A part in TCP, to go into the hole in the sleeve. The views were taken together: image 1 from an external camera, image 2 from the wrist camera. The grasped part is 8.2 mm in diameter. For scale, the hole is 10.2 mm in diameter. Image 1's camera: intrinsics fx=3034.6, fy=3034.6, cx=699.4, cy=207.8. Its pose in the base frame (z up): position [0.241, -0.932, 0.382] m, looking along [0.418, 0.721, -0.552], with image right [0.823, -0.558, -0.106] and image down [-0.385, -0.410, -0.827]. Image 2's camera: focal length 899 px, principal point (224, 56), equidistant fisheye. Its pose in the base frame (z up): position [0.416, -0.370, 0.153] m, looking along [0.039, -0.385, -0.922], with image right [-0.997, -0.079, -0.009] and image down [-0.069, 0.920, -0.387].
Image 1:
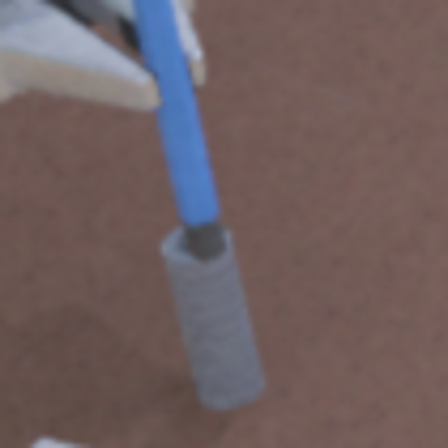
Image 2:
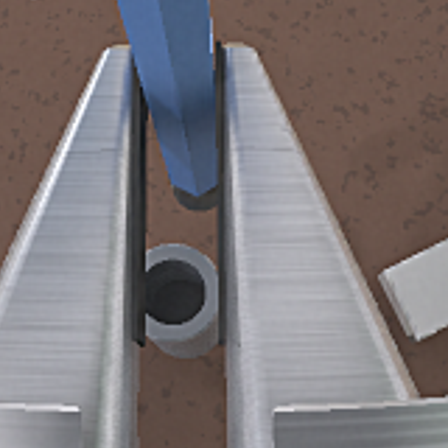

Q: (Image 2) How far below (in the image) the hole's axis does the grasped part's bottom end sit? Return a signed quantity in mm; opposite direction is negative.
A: -15.1
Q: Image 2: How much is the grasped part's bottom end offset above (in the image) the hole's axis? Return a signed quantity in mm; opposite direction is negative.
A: +15.1
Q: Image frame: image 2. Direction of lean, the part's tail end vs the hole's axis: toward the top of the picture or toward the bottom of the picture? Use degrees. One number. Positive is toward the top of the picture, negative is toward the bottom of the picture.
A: 0
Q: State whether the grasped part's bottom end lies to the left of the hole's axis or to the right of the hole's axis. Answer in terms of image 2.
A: Right
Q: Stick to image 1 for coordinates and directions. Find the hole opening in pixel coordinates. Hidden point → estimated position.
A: (195, 240)
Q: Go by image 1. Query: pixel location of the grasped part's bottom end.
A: (208, 253)
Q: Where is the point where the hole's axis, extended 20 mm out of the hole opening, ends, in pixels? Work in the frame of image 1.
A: (177, 165)
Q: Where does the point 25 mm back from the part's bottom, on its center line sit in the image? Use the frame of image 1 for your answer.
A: (186, 156)
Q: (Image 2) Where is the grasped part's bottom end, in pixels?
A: (200, 186)
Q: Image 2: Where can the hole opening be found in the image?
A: (172, 292)
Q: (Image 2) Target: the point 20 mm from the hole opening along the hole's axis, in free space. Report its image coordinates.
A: (162, 271)
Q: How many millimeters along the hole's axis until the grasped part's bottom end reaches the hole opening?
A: 6.0 mm
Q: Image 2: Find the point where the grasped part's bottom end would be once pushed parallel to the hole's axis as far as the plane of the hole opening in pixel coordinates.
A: (201, 196)
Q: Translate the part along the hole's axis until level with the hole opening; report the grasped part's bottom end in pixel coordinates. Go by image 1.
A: (214, 276)
